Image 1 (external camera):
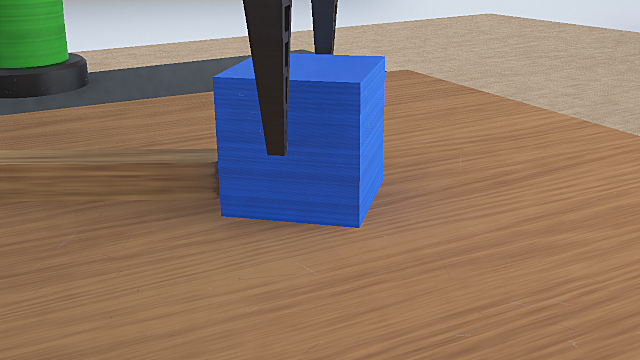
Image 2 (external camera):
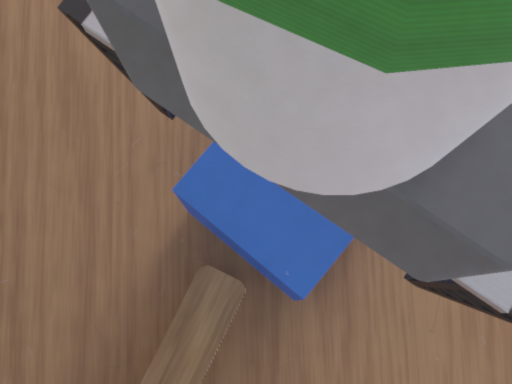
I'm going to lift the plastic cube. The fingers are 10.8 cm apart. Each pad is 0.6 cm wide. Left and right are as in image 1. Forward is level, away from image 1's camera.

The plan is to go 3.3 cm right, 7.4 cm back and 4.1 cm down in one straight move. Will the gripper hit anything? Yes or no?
Yes
